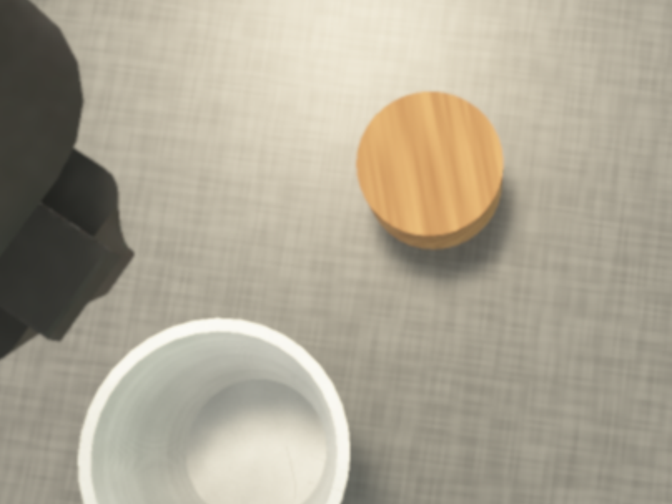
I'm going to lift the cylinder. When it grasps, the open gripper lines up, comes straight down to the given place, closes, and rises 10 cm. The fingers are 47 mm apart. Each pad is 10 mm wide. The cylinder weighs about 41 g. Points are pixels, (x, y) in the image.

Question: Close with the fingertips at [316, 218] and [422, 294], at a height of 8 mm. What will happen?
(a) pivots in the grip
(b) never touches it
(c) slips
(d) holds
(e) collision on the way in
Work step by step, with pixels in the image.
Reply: Way in: clear.
Between the pads: nothing. They close 6 mm to the side of it.
Answer: b
